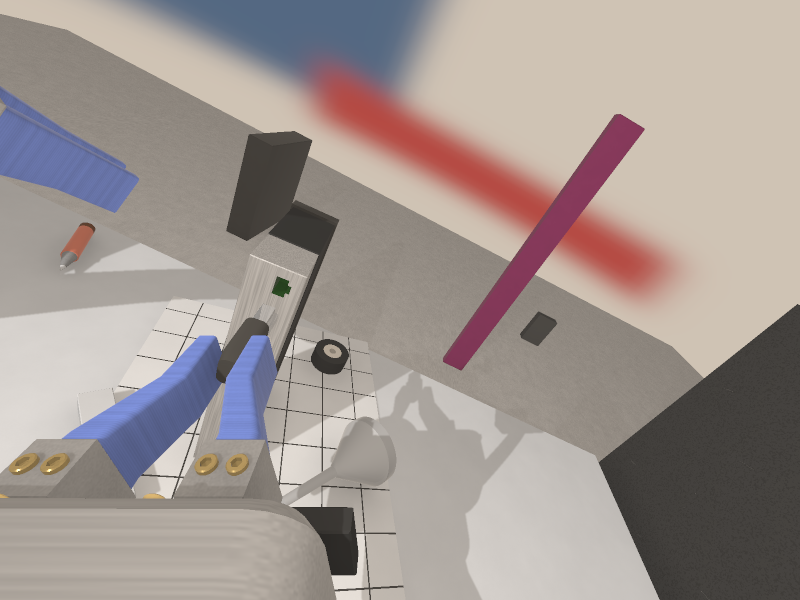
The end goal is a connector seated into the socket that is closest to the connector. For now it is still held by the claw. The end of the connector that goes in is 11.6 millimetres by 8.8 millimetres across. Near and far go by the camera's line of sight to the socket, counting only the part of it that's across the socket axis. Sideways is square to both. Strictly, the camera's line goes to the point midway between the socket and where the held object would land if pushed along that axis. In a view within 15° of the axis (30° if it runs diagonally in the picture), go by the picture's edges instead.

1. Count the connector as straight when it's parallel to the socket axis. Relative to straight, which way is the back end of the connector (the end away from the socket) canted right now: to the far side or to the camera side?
Far side

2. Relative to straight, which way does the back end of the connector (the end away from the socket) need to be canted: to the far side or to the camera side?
Camera side

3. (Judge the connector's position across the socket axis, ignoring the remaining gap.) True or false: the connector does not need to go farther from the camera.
True

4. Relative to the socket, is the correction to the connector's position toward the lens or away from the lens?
Toward the lens

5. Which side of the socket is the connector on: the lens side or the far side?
the far side
